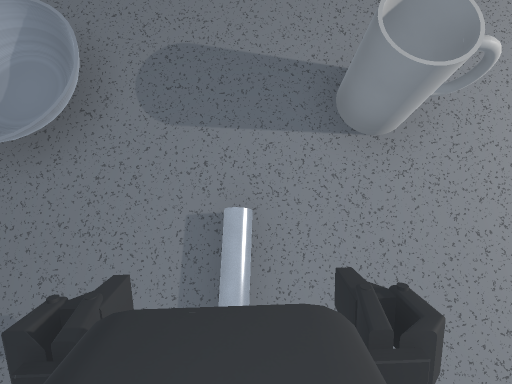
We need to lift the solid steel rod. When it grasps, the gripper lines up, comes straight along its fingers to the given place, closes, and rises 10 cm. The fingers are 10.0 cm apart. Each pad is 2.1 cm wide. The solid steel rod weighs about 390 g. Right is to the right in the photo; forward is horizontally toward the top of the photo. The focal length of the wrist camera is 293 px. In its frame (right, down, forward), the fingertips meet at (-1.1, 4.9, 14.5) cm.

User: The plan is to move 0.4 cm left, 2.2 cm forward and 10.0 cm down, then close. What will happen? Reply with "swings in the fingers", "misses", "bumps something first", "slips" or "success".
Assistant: success

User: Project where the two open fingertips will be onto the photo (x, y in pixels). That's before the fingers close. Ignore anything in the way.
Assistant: (177, 255) and (296, 252)

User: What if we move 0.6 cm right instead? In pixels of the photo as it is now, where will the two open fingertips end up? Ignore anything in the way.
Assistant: (144, 293) and (346, 286)

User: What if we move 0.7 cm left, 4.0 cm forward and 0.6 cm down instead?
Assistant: (131, 214) and (314, 209)
